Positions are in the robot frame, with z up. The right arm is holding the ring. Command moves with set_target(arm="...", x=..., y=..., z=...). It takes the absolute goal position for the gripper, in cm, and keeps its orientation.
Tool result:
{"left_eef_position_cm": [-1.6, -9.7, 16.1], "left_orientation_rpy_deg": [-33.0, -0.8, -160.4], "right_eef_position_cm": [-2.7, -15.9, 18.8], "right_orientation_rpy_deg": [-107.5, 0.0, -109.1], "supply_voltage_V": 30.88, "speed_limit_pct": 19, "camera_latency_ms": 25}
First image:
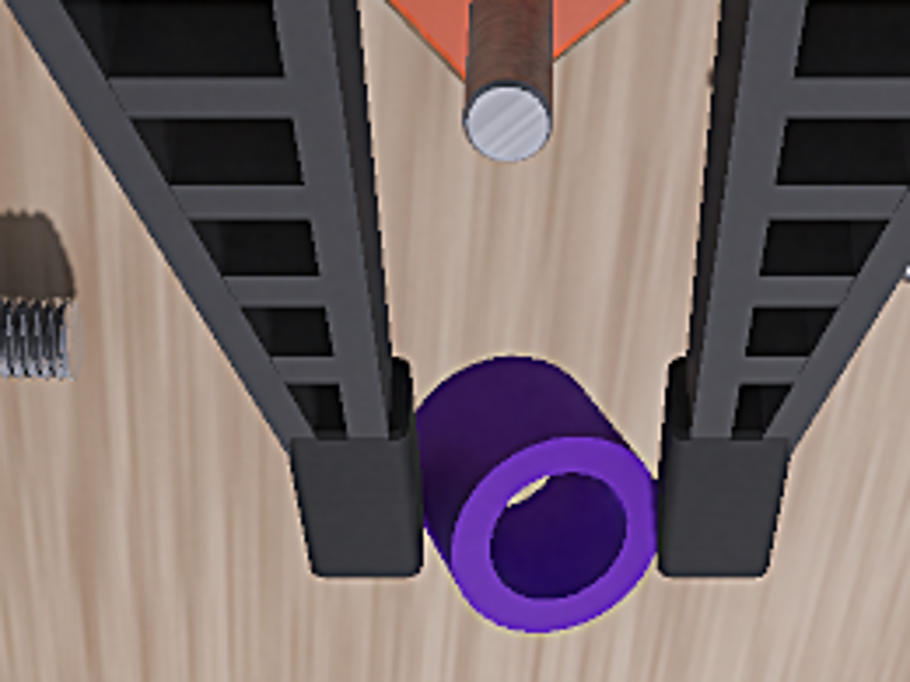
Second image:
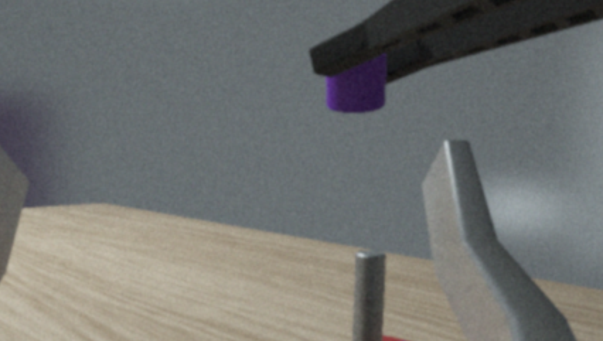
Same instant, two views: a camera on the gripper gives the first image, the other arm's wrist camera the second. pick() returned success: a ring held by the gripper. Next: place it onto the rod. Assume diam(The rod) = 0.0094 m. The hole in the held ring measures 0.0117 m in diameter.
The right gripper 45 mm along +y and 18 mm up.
set_target(arm="right", x=-2.7, y=-11.4, z=20.6)
